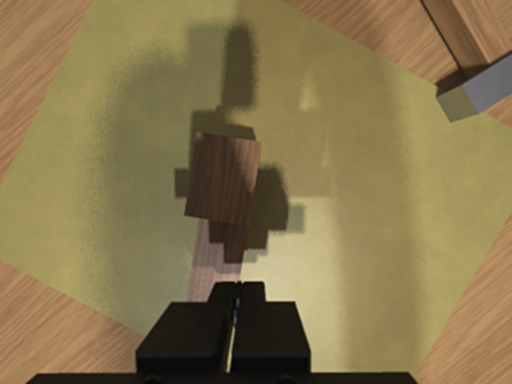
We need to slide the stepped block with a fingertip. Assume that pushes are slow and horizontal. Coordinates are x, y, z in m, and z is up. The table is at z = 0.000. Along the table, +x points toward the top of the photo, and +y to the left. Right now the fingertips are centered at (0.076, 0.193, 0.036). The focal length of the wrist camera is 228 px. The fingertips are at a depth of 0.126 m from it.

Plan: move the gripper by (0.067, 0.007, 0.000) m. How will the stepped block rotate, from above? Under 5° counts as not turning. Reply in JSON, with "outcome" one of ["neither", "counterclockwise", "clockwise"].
{"outcome": "counterclockwise"}

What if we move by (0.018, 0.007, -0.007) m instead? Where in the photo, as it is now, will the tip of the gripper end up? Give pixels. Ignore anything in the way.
(228, 256)
